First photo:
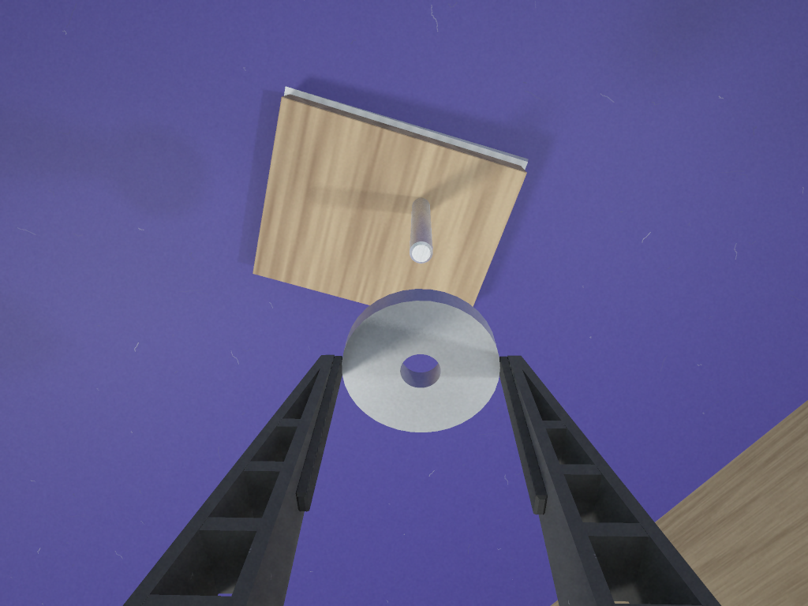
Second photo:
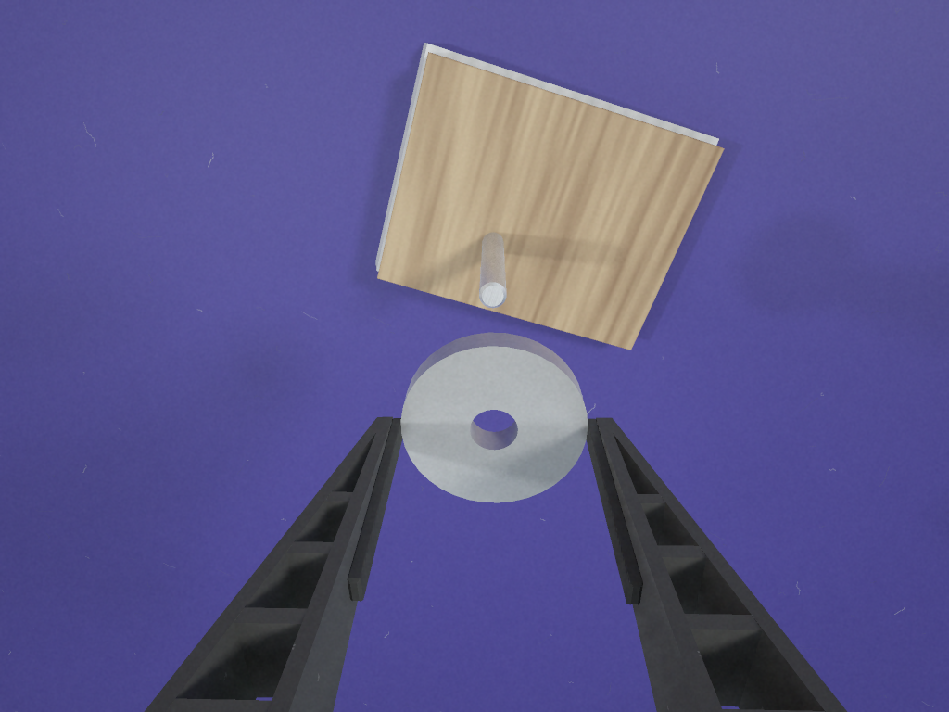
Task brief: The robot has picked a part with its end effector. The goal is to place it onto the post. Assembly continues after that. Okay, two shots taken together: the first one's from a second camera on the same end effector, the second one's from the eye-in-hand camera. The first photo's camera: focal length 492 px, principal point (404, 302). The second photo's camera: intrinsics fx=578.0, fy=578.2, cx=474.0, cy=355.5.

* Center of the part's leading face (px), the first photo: (420, 356)
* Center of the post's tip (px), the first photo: (421, 253)
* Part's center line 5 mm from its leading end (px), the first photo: (420, 368)
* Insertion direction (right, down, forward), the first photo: [0.03, -0.45, 0.89]
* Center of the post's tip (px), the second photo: (492, 296)
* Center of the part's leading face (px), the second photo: (493, 412)
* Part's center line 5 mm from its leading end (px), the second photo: (493, 426)
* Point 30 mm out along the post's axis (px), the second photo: (492, 336)
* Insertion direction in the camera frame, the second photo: [0.03, -0.45, 0.89]
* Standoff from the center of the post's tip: 68.4 mm
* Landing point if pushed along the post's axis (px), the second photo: (493, 295)
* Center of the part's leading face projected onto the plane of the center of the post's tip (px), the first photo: (420, 254)
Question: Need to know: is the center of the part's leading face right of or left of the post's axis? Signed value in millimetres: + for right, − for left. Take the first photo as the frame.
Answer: -0.3
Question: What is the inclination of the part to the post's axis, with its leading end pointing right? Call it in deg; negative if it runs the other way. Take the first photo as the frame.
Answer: 0
